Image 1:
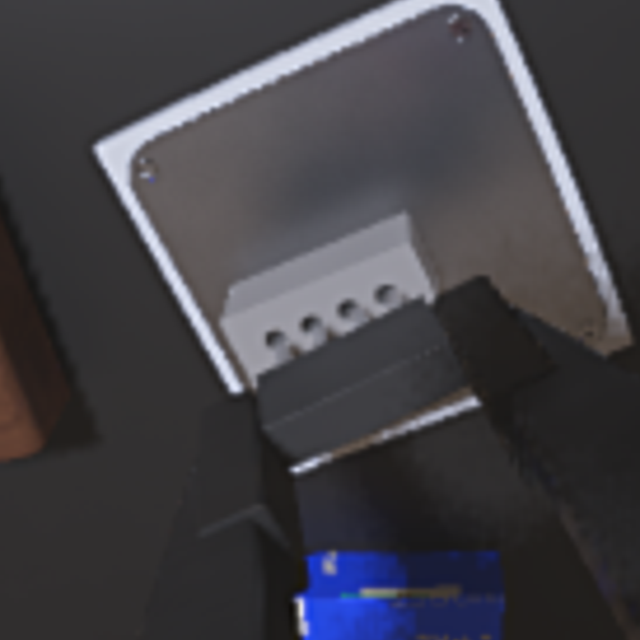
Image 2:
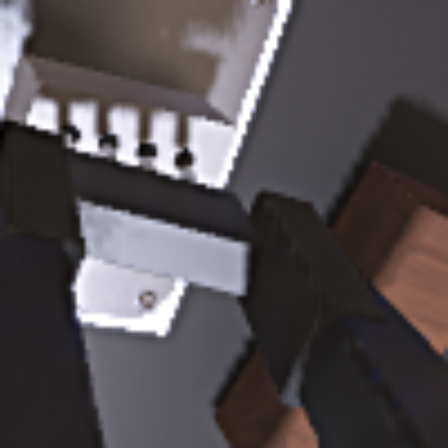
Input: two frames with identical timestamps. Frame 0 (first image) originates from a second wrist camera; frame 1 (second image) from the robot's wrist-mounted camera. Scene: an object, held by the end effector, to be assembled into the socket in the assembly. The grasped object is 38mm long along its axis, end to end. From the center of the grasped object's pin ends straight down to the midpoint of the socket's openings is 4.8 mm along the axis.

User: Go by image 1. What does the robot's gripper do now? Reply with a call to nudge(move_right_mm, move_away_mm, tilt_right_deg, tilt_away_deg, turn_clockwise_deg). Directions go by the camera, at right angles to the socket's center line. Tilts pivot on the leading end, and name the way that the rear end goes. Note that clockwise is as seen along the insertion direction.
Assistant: nudge(-1.5, 1.3, -9, 6, 0)
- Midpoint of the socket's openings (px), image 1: (330, 319)
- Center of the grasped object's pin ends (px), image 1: (338, 324)
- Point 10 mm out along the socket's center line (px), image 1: (328, 342)
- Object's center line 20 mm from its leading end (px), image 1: (352, 365)
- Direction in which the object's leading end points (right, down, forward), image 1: [-0.01, -0.32, 0.95]
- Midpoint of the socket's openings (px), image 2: (128, 147)
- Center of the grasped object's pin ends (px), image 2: (126, 158)
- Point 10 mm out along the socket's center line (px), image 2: (145, 169)
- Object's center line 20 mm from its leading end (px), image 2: (141, 201)
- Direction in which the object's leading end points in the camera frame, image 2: [-0.01, -0.32, 0.95]
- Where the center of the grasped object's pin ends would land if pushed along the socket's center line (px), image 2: (118, 148)
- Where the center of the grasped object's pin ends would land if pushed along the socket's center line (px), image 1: (339, 313)
